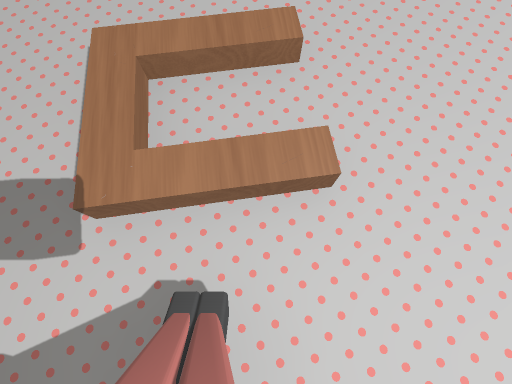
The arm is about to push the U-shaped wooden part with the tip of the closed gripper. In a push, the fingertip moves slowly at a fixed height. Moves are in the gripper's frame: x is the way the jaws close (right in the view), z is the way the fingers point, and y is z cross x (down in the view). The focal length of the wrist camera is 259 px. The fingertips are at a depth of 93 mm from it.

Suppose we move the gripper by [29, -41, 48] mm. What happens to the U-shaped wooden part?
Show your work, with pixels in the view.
The push goes from [202, 302] to [278, 147].
In the view, it goes mostly up.
The center of mass is at [187, 104]. Projected to the push's height, it's at [185, 99].
The push's line passes right of the center of mass.
Pushing up, right of the center of mass, turns it counterclockwise.
Answer: It slides, and turns counterclockwise by about 15° (seen from above).

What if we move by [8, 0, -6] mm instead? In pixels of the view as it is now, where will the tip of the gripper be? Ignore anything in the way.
[222, 319]

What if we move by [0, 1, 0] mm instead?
[202, 304]
